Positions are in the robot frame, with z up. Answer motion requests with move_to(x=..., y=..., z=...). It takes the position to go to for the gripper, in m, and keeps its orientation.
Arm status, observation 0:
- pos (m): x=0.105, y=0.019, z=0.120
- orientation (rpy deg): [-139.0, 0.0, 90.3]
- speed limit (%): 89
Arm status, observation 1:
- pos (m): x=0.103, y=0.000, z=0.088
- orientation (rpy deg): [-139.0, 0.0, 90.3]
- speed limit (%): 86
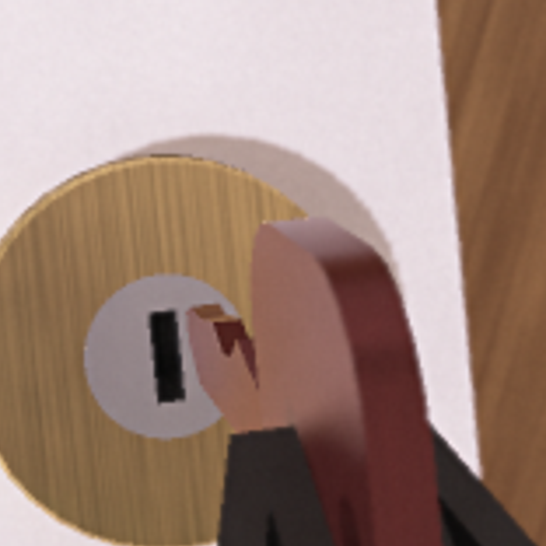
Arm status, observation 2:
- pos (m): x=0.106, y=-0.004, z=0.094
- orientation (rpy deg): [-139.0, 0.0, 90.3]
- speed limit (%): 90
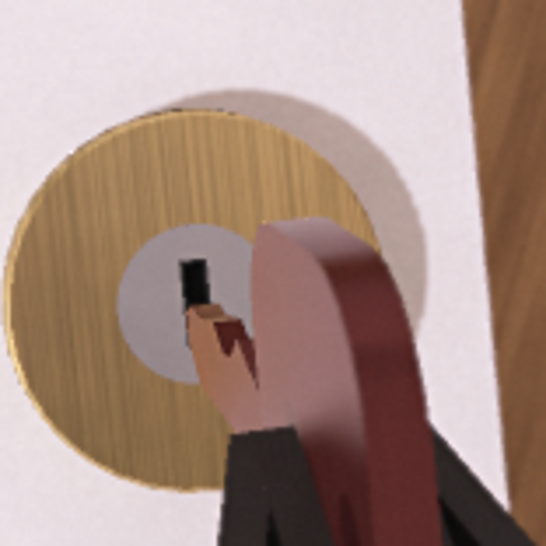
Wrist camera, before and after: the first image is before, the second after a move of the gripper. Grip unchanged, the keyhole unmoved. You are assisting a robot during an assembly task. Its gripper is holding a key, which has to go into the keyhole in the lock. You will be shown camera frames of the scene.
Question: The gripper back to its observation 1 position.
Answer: move_to(x=0.103, y=0.000, z=0.088)

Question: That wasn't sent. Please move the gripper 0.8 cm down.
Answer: move_to(x=0.106, y=-0.004, z=0.086)
